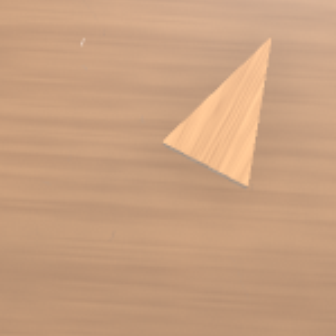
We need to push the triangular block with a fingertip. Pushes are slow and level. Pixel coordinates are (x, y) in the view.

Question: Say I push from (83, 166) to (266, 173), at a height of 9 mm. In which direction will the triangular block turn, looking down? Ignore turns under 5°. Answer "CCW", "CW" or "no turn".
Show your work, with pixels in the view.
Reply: In the view, it goes mostly right.
The center of mass is at (226, 123).
The push's line passes below the center of mass.
Pushing right, below the center of mass, turns it counterclockwise.
Answer: CCW
